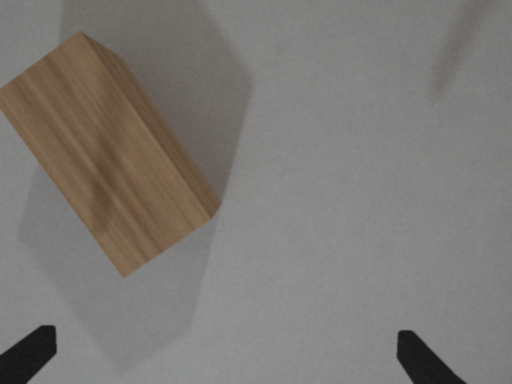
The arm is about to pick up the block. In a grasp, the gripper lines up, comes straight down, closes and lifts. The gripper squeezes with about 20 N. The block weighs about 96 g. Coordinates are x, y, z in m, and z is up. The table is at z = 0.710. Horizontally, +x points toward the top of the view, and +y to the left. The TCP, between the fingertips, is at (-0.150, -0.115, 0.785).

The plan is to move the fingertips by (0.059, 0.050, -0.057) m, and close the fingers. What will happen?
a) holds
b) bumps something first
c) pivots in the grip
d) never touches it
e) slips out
a

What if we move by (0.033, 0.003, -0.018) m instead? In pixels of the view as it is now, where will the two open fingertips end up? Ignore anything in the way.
(69, 226) and (376, 230)
